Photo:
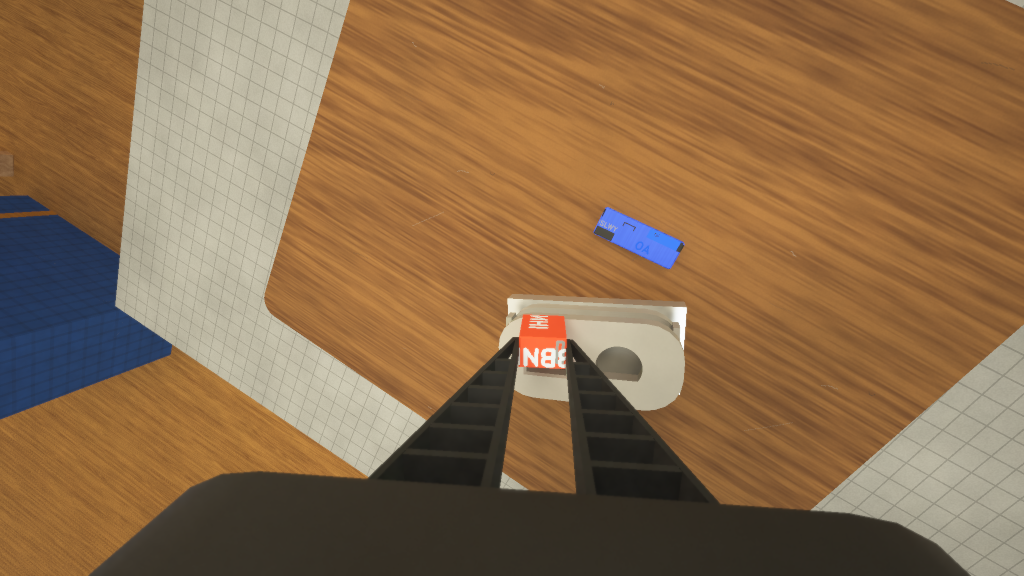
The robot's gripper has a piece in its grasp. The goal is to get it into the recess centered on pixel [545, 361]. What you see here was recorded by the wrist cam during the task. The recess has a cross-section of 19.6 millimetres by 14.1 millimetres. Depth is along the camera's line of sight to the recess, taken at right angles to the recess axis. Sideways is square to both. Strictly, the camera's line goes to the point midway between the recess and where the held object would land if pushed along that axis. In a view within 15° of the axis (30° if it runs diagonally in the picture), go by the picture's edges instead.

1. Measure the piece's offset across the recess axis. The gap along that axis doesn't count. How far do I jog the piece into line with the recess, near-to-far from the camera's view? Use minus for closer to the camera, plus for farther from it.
+15 mm
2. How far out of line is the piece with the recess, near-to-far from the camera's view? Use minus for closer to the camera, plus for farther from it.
-15 mm
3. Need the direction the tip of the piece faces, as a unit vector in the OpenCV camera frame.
[0.08, -0.26, 0.96]
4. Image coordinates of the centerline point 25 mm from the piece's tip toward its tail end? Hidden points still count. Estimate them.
(542, 349)
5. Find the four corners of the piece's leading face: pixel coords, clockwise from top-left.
(524, 315), (562, 316), (561, 341), (523, 339)
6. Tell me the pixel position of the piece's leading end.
(543, 328)
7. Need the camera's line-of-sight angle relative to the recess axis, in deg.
27.5°
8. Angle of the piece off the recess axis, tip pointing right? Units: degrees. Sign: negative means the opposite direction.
-10.5
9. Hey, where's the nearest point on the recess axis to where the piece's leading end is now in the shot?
(544, 362)
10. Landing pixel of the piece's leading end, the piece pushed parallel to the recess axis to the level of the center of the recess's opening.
(543, 326)
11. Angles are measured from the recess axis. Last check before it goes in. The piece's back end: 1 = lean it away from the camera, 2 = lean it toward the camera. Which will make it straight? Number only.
1
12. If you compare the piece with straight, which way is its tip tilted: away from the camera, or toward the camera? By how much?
Away from the camera, 5.2 degrees
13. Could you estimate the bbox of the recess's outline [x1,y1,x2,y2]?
[525, 345, 565, 376]
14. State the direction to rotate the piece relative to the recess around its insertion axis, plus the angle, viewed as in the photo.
counterclockwise, 2.6°
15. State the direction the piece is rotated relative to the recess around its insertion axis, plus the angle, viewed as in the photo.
clockwise, 2.6°
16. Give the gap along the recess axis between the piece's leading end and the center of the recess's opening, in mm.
2 mm
